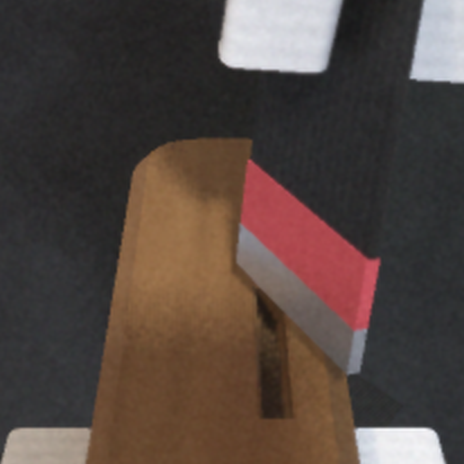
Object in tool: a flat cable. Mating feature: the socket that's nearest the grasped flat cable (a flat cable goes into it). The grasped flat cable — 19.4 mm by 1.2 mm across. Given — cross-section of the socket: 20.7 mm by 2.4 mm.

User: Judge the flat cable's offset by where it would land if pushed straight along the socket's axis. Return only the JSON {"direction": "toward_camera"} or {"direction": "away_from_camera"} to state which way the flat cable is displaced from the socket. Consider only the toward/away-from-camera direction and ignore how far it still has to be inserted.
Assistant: {"direction": "away_from_camera"}

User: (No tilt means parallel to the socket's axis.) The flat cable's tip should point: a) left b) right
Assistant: b

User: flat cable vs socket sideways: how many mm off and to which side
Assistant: 1.6 mm, right

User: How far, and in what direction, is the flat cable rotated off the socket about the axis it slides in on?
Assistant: 26 degrees counterclockwise

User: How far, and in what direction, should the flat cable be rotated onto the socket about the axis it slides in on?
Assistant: 26 degrees clockwise

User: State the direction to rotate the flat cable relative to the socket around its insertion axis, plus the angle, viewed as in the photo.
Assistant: clockwise, 26°
